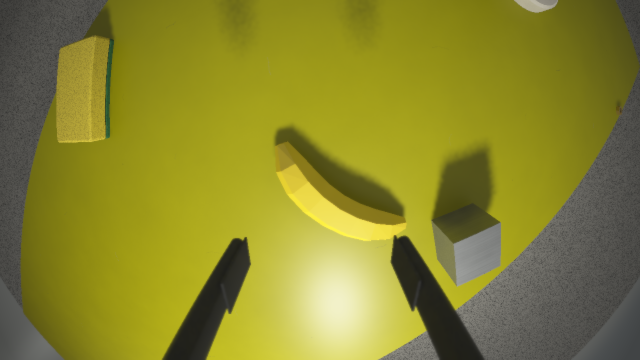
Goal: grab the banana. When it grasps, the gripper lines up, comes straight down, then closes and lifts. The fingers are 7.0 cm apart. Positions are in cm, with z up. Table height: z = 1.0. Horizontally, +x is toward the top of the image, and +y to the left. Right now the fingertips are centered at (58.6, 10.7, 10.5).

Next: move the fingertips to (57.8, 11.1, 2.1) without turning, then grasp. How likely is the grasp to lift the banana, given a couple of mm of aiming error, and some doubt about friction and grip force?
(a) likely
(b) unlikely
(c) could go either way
b
